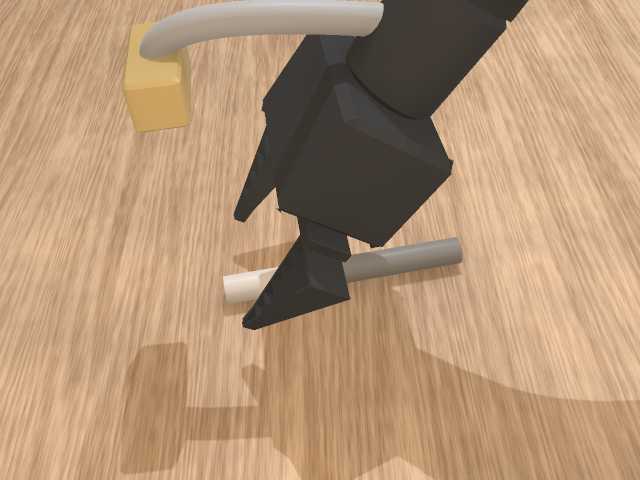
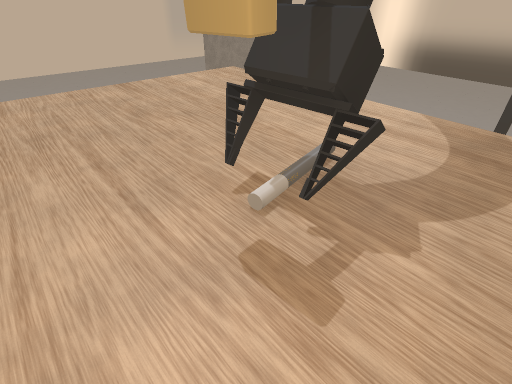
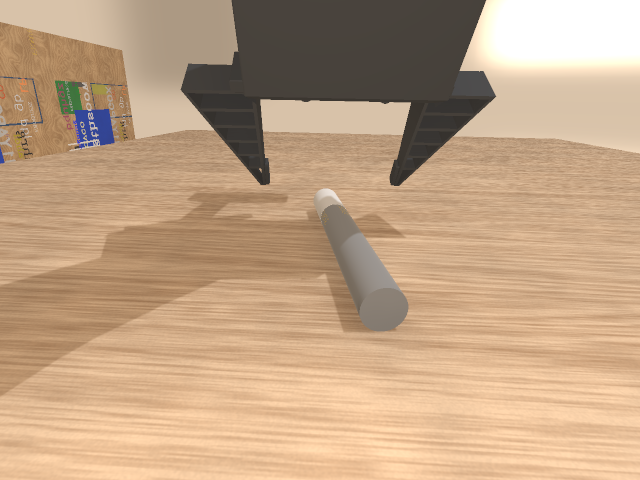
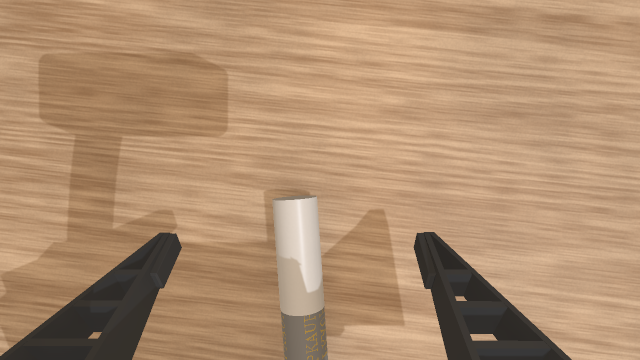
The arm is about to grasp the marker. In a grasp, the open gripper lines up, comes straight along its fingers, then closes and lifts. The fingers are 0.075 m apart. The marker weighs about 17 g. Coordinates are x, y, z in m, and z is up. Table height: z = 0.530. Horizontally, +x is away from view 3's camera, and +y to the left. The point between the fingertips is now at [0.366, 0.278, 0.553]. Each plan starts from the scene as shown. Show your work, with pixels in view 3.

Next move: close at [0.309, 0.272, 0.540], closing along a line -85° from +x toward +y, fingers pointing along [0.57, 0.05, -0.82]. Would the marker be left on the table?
Open fingertips: [266, 233] and [418, 231]
Their height above the table: 0.010 m
Way in: clear.
The fingers overlap it by 0.010 m from their tips.
Width at the pads: 0.015 m
Once gripped, the pads press on it about 5° from head-on.
Weight: about 17 g
Center of mass: [344, 235]
The pads can hold that.
Answer: No

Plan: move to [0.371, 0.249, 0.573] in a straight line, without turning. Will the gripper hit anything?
Path of the gripper's tip: [330, 181] to [378, 149]
Height above the table: 0.023 m to 0.043 m
Nothing is in the way.
Answer: No

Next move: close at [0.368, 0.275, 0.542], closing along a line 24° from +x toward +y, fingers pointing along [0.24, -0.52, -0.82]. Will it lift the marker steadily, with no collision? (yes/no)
Open fingertips: [311, 186] and [364, 214]
Their height above the table: 0.012 m
Way in: clear.
The fingers overlap it by 0.008 m from their tips.
They only catch its edge, so the first finger pushes it aside.
Answer: no

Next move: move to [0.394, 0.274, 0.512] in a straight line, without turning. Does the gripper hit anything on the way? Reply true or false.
Path of the gripper's tip: [330, 181] to [332, 229]
Height above the table: 0.023 m to -0.018 m
After 0.027 m, a finger hits the table at [272, 212].
Answer: true

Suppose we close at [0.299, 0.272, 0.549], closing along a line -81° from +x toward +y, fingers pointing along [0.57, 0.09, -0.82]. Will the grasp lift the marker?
Open fingertips: [264, 223] and [424, 218]
Their height above the table: 0.019 m
Way in: clear.
Between the pads: nothing. They close 0.001 m short of it.
Answer: No

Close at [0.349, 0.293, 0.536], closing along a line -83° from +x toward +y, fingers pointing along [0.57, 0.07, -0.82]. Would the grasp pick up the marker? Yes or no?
Open fingertips: [240, 216] and [366, 214]
Their height above the table: 0.006 m
Way in: clear.
The fingers overlap it by 0.014 m from their tips.
Width at the pads: 0.016 m
Once gripped, the pads press on it about 5° from head-on.
Weight: about 17 g
Center of mass: [344, 235]
The pads can hold that.
Answer: Yes
